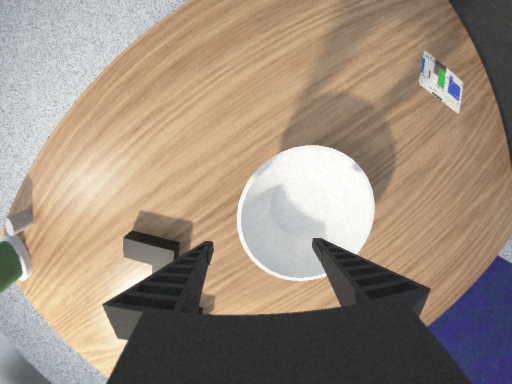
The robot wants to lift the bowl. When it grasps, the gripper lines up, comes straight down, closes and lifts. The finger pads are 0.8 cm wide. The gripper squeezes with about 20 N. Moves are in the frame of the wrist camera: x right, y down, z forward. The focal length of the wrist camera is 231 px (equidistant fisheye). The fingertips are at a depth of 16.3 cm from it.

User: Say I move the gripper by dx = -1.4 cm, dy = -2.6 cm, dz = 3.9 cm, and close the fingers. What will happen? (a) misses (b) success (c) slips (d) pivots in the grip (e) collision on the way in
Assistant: d

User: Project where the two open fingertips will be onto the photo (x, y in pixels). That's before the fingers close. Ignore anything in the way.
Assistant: [205, 206] and [287, 204]

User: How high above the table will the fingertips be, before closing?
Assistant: 3.7 cm

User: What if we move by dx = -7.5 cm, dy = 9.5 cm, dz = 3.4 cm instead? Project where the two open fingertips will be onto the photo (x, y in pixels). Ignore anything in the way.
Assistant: [153, 322] and [221, 327]

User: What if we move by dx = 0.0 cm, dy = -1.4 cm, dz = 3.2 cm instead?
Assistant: [219, 221] and [303, 219]
